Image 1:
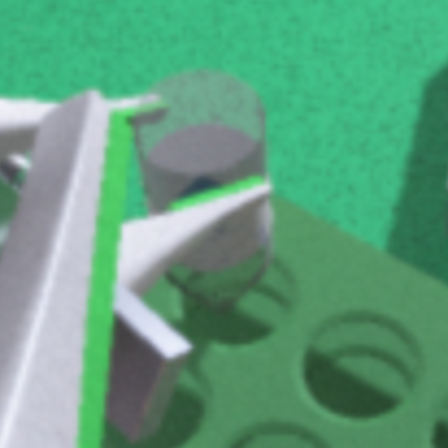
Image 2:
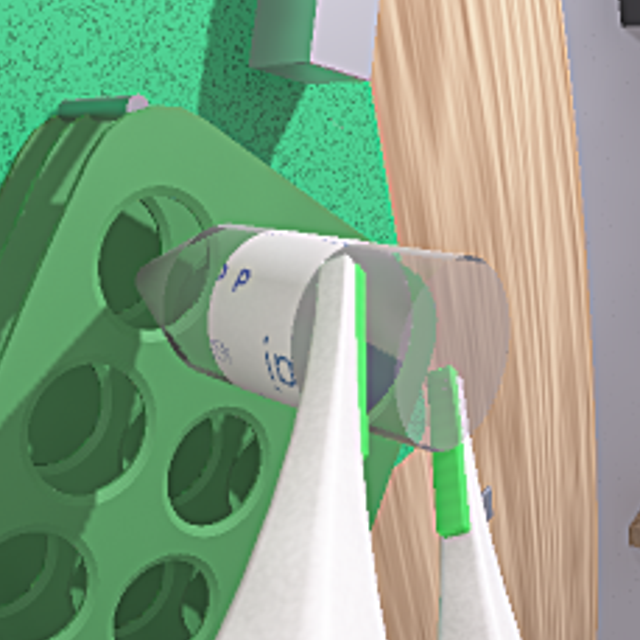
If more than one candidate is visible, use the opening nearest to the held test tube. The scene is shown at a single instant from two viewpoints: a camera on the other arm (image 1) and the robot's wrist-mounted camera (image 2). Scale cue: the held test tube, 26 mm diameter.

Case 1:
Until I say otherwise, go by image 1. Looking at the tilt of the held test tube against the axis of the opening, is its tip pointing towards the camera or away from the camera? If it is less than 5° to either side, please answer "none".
none
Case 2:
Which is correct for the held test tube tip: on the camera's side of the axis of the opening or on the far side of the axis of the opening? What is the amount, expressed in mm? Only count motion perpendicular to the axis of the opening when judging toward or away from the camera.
Camera's side, 1.9 mm
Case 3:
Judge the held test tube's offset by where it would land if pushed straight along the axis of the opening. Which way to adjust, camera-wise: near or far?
Far.
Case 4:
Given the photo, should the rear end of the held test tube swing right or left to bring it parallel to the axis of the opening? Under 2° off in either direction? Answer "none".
none
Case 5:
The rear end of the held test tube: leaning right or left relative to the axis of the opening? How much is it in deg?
0°
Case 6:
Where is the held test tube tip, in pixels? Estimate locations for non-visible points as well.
(221, 302)
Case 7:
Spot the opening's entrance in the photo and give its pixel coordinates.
(235, 295)
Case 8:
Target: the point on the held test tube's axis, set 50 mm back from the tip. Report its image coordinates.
(205, 180)
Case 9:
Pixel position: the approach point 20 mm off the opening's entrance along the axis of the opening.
(230, 251)
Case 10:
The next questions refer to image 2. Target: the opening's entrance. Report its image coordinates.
(159, 264)
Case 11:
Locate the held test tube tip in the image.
(149, 280)
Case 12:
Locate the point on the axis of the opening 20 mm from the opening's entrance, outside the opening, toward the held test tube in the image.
(223, 279)
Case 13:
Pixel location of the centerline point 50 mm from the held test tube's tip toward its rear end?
(341, 328)
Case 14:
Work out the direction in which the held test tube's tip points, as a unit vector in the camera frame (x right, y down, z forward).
[-0.75, -0.05, 0.65]
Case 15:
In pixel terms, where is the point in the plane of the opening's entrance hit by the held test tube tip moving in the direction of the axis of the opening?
(146, 279)
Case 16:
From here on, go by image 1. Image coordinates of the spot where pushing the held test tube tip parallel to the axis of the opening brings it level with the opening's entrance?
(221, 304)
